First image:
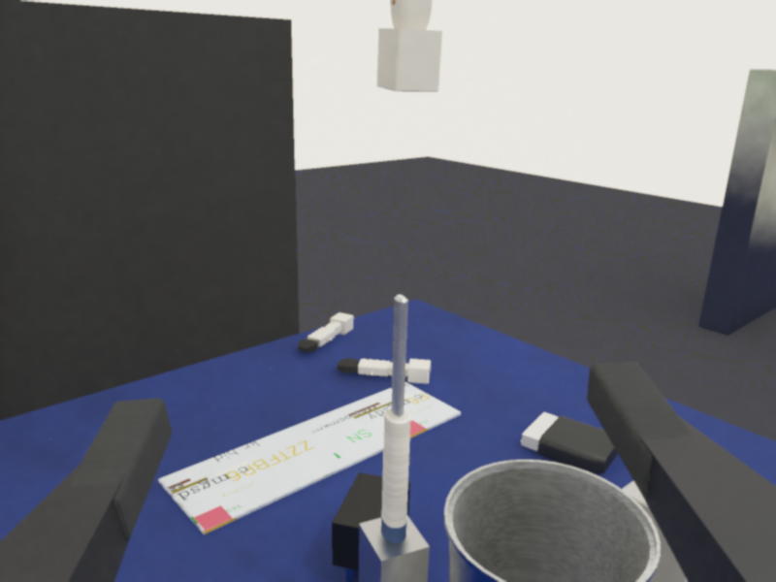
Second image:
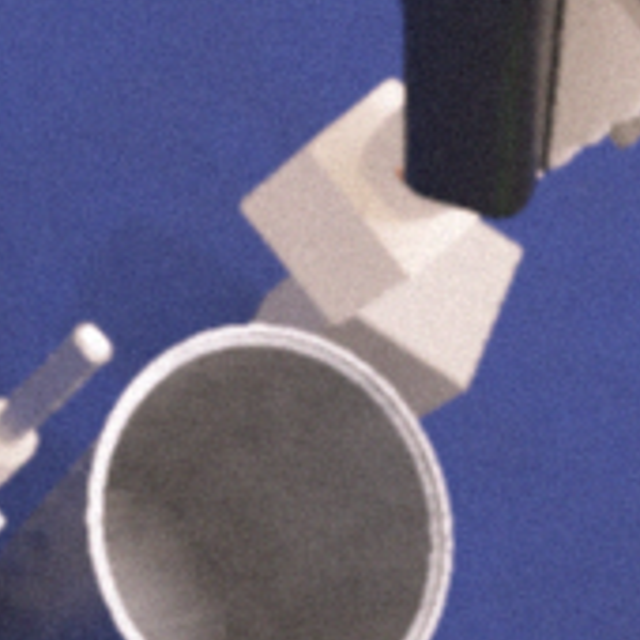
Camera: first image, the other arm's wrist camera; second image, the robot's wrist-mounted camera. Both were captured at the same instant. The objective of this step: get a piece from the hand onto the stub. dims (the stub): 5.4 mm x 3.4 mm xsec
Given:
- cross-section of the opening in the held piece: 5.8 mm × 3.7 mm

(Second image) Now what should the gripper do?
Turn the piece 3° counterclockwise, as seen from its back end. Move the piece 3.5 mm left and 8.9 mm up in the image. Then push it straight on.
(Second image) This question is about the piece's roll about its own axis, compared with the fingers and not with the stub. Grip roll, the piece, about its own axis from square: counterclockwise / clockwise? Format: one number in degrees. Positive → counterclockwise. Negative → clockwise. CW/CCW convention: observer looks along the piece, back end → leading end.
-18
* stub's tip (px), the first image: [401, 296]
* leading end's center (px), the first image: [406, 89]
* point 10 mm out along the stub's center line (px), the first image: [402, 265]
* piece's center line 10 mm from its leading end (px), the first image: [408, 48]
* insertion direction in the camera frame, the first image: [-0.02, 0.94, 0.34]
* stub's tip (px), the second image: [95, 340]
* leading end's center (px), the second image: [327, 230]
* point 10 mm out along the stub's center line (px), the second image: [121, 313]
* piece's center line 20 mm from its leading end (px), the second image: [433, 151]
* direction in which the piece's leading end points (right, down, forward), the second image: [-0.47, 0.45, 0.76]
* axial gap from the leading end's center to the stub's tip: 61.2 mm
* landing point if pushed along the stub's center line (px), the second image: [116, 415]
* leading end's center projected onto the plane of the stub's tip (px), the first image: [399, 307]
